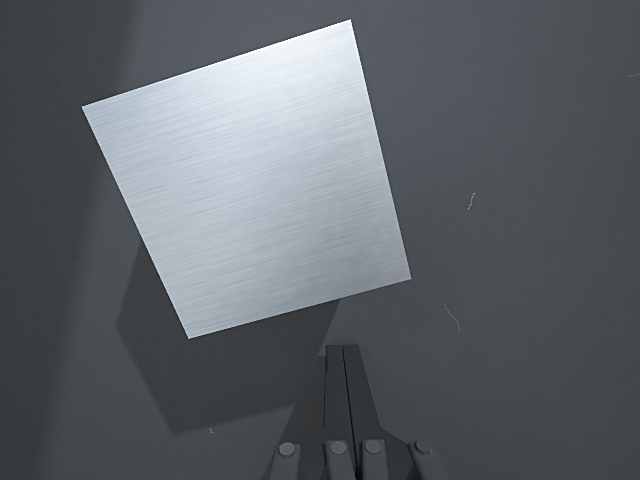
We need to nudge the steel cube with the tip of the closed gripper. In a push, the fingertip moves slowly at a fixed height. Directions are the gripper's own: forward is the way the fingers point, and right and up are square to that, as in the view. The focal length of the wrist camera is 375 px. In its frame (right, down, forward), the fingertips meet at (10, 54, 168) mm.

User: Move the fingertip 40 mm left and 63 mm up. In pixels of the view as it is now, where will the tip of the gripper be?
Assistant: (241, 226)

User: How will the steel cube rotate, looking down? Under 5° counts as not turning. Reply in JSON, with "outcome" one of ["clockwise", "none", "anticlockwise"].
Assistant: {"outcome": "clockwise"}

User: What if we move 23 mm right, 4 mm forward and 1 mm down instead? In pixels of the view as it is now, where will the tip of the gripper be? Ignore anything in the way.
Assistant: (391, 354)

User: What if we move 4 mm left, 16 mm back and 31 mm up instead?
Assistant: (333, 316)
